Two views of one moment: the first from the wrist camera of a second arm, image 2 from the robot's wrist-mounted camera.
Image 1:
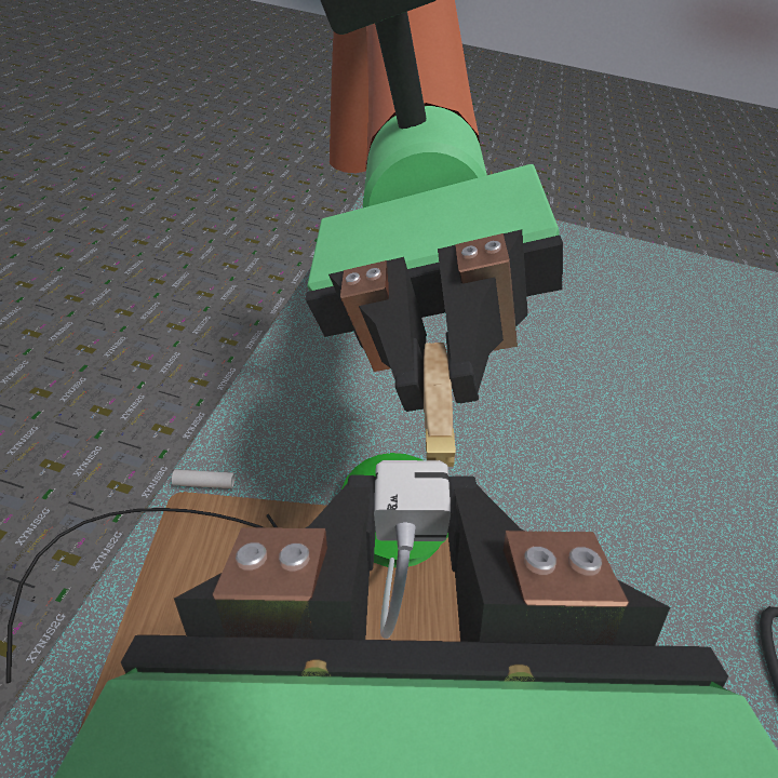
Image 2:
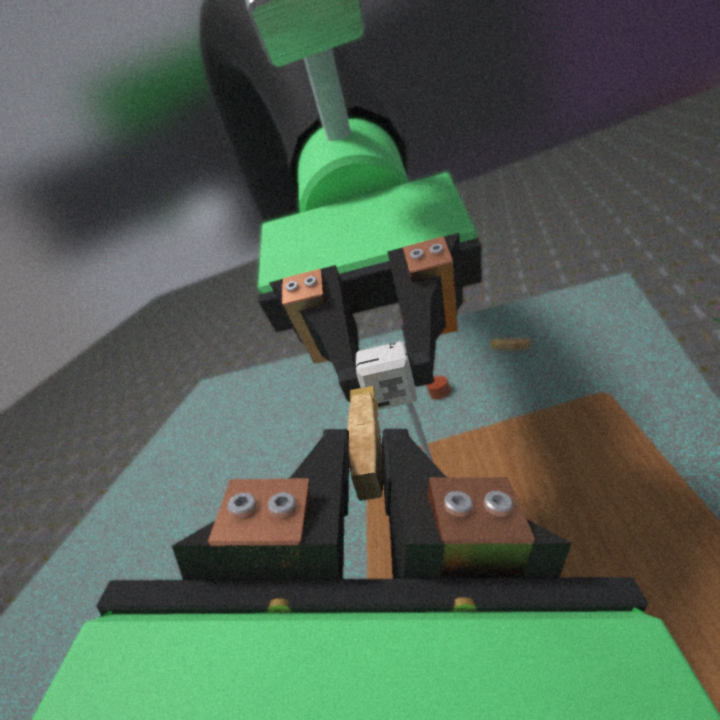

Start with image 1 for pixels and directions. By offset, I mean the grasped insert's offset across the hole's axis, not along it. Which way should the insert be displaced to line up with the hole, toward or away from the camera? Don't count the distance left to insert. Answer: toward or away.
away

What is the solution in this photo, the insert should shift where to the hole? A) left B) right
A

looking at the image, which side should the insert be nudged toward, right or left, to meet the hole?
left
